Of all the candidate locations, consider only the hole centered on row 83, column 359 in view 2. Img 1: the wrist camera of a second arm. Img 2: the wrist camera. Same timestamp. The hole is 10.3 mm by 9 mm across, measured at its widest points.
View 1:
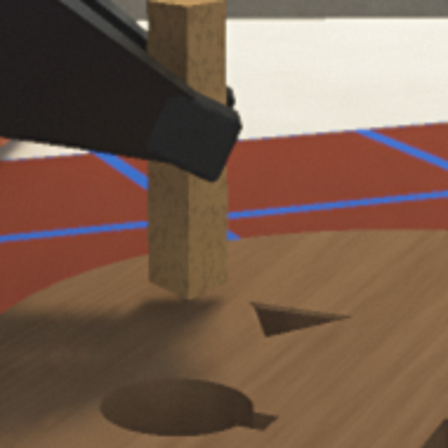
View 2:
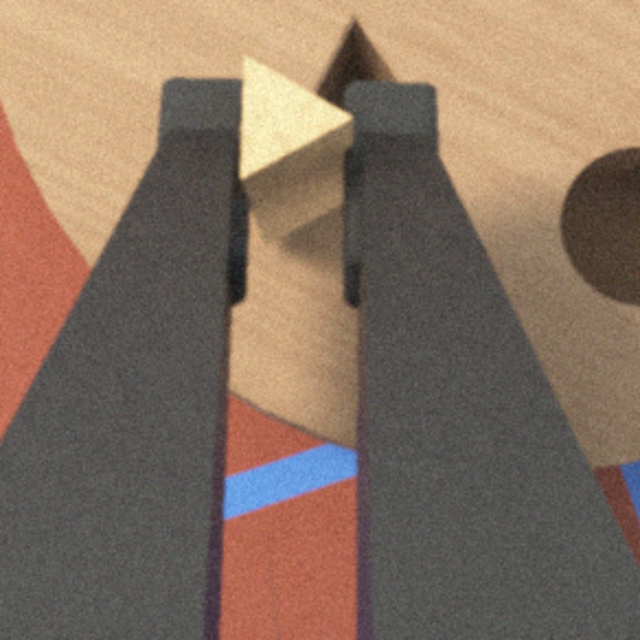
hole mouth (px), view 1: (288, 318)
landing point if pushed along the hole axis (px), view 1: (188, 302)
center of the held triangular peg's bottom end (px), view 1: (188, 287)
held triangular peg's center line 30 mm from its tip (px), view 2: (279, 118)
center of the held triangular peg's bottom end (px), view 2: (295, 196)
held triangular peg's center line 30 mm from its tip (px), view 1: (186, 7)
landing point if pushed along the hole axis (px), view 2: (295, 199)
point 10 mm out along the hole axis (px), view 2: (364, 56)

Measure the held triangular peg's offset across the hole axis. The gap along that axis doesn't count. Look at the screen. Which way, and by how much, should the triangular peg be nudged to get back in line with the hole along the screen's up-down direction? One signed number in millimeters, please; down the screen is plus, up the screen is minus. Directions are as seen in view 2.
-10.1 mm

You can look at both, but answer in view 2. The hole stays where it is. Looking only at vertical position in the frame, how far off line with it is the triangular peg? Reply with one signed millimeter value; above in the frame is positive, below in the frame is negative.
-10.1 mm

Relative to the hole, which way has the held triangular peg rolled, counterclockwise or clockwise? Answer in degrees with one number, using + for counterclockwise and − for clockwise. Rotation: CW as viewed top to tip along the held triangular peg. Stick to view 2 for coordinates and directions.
26
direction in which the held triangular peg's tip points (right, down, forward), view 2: [0.04, 0.26, 0.97]

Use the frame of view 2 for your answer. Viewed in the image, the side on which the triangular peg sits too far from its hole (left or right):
Left

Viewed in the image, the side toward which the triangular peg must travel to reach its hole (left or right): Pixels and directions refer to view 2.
Right
